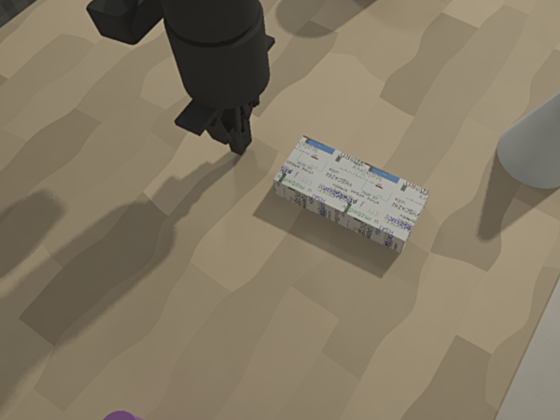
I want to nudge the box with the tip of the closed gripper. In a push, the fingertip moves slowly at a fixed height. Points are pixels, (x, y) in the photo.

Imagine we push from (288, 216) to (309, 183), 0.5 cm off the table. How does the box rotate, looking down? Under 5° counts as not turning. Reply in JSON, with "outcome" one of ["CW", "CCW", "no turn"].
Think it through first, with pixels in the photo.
In the photo, it goes mostly up.
The center of mass is at (350, 192).
The push's line passes left of the center of mass.
Pushing up, left of the center of mass, turns it clockwise.
Answer: {"outcome": "CW"}
